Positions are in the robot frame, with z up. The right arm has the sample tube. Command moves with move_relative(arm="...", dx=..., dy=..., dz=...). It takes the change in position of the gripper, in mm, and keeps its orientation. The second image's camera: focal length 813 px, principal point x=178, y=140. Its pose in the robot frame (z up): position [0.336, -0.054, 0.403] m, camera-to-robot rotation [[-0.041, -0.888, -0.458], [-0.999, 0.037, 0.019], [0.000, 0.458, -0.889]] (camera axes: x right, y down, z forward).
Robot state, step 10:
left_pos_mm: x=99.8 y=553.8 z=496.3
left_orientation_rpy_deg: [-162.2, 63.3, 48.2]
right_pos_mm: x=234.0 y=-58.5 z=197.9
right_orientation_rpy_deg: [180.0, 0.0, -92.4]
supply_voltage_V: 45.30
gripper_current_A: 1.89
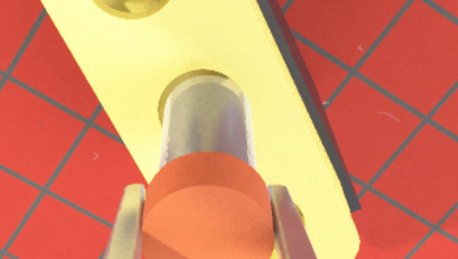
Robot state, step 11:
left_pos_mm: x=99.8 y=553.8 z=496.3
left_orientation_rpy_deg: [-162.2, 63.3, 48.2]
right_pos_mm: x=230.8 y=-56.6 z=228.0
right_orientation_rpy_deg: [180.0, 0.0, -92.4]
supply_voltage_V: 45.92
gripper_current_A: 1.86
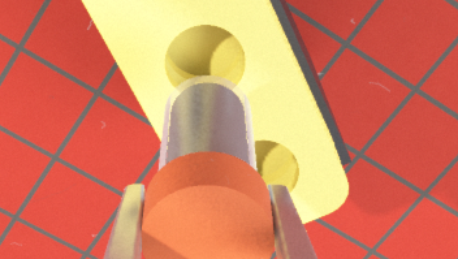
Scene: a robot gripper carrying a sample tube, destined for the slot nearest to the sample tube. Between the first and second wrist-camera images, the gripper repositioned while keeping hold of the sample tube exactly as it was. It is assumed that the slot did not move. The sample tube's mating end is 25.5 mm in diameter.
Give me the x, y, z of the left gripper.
x=99.8 y=553.8 z=496.3
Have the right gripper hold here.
move_relative(arm="right", dx=0.0, dy=0.0, dz=0.0)
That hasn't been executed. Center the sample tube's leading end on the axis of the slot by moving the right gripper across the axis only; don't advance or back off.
move_relative(arm="right", dx=0.2, dy=-0.4, dz=0.0)
